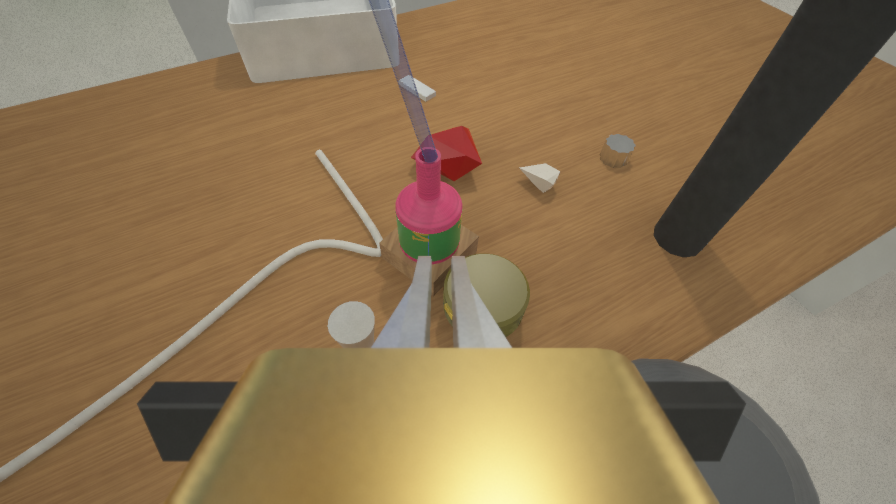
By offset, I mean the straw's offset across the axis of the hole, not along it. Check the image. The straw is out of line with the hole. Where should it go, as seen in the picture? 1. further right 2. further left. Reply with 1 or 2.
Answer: 2
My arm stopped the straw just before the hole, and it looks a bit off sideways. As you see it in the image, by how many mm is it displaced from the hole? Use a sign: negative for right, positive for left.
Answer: -1.7 mm
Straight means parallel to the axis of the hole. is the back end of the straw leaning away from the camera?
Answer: yes
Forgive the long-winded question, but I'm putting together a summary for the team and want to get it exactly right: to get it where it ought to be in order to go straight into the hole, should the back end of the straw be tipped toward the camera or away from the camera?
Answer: Toward
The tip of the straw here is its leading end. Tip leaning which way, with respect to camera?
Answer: Toward the camera.
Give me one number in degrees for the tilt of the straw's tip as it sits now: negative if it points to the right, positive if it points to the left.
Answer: -14°
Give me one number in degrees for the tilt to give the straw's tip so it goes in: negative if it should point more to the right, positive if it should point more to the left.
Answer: +14°
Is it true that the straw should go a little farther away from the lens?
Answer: Yes
